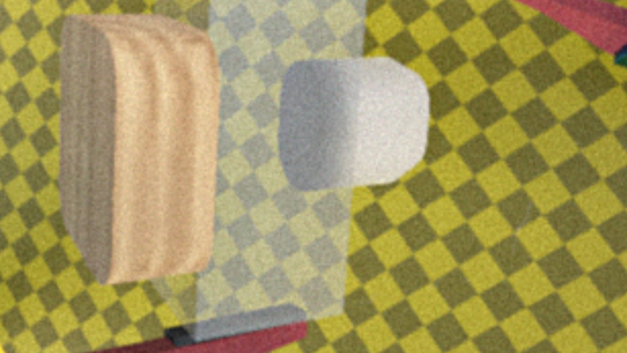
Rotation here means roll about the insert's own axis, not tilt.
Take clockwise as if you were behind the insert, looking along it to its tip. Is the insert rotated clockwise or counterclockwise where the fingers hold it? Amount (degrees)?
13° clockwise
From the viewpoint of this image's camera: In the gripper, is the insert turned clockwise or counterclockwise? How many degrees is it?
13° clockwise
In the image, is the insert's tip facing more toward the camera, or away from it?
away
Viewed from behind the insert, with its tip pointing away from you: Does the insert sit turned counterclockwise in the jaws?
no
